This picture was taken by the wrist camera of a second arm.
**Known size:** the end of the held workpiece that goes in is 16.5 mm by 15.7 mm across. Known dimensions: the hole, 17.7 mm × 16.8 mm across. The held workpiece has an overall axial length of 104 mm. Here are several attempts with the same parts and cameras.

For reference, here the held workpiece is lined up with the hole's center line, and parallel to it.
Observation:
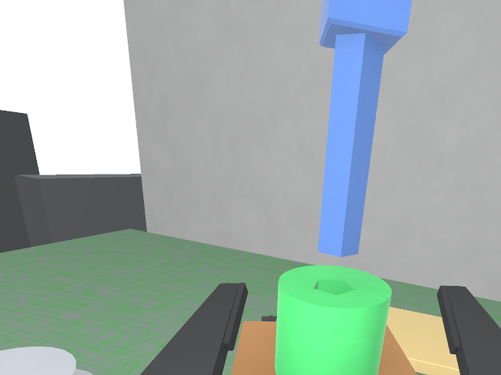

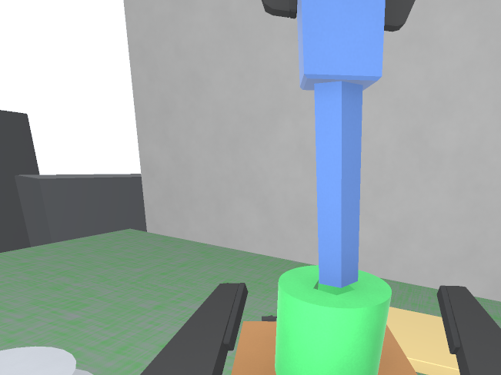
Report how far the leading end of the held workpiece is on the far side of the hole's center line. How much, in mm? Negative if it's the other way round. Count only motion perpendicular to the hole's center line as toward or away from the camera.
+1.6

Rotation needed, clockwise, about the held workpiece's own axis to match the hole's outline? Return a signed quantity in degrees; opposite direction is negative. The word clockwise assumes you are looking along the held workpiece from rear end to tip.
0

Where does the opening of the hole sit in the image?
(333, 286)

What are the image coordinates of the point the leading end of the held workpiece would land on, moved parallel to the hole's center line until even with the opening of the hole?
(337, 285)
